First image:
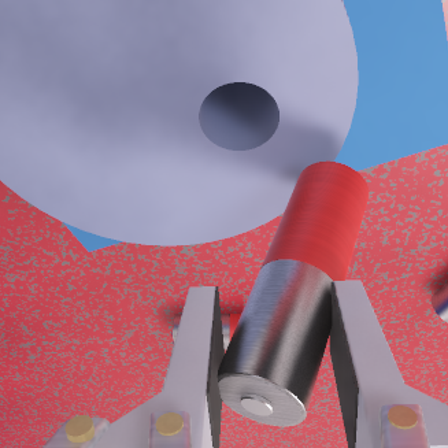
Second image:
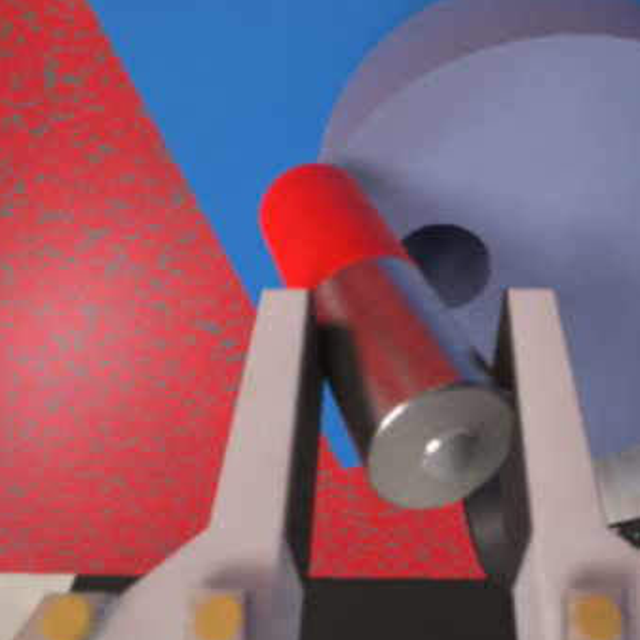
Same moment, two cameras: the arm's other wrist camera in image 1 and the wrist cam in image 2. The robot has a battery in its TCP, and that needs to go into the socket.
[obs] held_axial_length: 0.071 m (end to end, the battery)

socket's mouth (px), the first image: (239, 118)
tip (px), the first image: (332, 189)
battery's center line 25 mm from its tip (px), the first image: (311, 250)
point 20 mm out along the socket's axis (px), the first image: (239, 162)
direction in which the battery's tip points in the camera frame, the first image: [0.34, -0.71, 0.62]
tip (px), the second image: (312, 212)
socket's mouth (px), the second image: (440, 269)
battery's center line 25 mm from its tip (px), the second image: (347, 274)
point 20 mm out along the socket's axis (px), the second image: (444, 321)
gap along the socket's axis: 10 mm
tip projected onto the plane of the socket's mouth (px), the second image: (317, 189)
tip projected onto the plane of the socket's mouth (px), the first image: (328, 167)
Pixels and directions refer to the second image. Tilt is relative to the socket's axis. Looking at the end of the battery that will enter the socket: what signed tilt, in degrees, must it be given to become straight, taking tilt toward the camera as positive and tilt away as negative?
2°
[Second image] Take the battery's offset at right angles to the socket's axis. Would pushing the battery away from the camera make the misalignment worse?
No
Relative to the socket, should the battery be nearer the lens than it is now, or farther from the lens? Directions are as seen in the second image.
Farther
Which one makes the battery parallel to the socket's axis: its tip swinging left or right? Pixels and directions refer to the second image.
right
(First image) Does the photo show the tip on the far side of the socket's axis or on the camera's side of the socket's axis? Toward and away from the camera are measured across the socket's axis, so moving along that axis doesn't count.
far side
